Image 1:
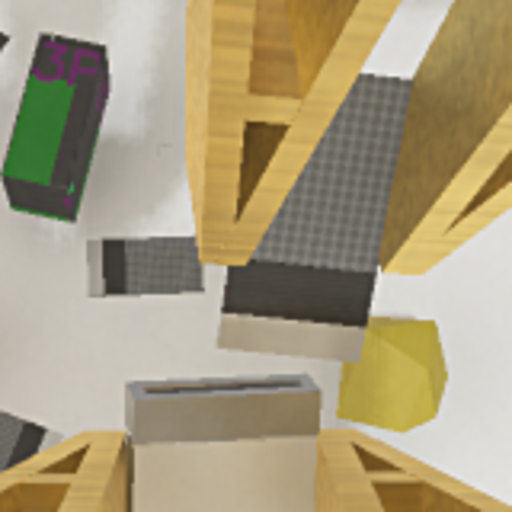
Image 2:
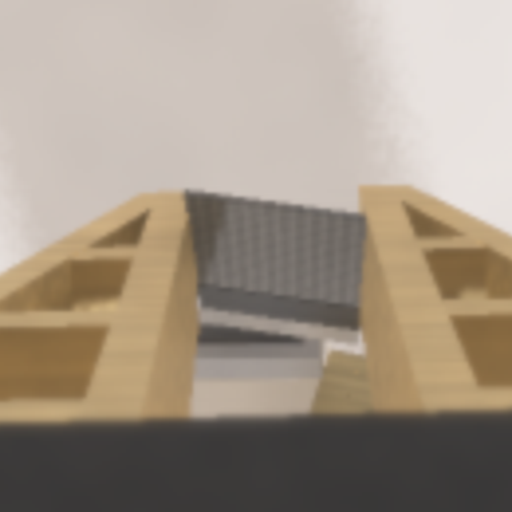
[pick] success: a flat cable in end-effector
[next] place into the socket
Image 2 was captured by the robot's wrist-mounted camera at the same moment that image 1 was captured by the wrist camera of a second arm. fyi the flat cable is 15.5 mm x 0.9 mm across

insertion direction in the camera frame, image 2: [0.13, 0.46, 0.88]
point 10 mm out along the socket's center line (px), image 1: (225, 295)

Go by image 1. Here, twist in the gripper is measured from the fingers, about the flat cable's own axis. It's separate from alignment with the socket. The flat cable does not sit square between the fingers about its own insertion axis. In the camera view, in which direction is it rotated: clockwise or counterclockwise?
Clockwise

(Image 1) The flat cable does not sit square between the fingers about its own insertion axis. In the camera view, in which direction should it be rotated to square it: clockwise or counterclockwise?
Counterclockwise
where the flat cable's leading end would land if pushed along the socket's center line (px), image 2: (284, 344)
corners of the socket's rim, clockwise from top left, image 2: (138, 323), (302, 322), (301, 342), (137, 343)
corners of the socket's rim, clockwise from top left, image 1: (144, 386), (295, 379), (301, 385), (148, 393)

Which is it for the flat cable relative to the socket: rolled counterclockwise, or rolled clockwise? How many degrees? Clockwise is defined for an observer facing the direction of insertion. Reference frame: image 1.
clockwise, 7°
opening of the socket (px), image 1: (223, 386)
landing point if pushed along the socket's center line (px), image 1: (286, 387)

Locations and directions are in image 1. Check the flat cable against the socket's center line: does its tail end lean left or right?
right

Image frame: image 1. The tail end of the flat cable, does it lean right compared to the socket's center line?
yes
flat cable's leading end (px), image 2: (280, 329)
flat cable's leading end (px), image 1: (288, 354)
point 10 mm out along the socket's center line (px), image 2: (204, 289)

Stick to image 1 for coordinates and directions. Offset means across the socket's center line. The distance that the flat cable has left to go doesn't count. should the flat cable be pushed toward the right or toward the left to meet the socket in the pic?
toward the left

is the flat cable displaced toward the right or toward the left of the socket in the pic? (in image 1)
toward the right
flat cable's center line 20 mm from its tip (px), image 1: (320, 169)
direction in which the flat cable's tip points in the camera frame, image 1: [-0.14, 0.90, 0.42]
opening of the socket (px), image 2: (219, 332)
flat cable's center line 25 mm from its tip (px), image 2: (277, 228)

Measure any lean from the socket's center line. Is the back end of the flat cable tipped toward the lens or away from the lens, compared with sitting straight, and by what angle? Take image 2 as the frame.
Toward the lens, 6°

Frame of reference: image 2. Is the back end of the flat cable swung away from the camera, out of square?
No
